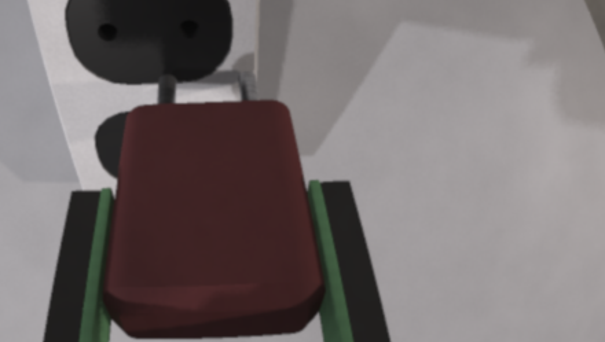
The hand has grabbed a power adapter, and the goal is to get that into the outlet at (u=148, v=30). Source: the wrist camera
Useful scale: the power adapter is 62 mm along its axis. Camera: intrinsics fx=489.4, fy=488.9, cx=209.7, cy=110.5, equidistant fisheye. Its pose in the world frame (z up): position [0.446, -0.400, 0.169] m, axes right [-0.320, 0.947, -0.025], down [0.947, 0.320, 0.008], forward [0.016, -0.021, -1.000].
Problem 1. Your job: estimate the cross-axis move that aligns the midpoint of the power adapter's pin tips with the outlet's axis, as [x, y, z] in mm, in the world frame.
[-4.7, -15.7, 8.2]
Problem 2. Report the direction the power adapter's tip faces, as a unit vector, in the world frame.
[-0.60, -0.25, -0.76]
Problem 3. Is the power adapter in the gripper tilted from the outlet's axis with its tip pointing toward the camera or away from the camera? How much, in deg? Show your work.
Tip at [207, 78]
50 mm back along its center line: [213, 260]
If it were straight, that would be at [204, 260]
The difference has a component of 0.7 px toward the camera
At about 3.16 px/mm, that's 0.7 / 3.16 = 0.2 mm
Its tail end leans asin(0.2 / 50) = 0° that way
Answer: 0°
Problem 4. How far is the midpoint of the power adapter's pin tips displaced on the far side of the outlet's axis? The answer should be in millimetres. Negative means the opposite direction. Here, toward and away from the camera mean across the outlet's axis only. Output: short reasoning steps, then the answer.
Tip at [207, 78], outlet at [148, 30]
Gap along the axis ≈ 1.9 mm
Pushed straight in, it lands at [207, 74]
Its miss has a component of 37.0 px away from the camera
Scale that way ≈ 3.51 px/mm
Offset = 37.0 / 3.51 = 10.5 mm
Answer: 10.5
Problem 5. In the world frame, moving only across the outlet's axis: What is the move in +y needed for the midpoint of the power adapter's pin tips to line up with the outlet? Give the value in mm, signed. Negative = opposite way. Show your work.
Move right ≈ -15.0 mm, along [-0.22, 0.97, -0.10]
Move away from the camera ≈ -10.6 mm, along [0.76, 0.11, -0.64]
y: -15.0 × 0.97 + -10.6 × 0.11 = -15.7 mm
Answer: -15.7
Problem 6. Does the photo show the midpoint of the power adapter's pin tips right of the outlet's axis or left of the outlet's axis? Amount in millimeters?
right, 15.0 mm
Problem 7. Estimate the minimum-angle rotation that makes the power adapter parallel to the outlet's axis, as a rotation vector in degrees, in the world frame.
[1, 0, -1]
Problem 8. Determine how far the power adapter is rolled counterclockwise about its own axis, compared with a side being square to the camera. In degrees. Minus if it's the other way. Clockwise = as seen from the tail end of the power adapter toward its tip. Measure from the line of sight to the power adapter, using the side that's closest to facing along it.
1
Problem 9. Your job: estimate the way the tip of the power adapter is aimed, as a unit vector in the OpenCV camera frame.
[-0.02, -0.65, 0.76]
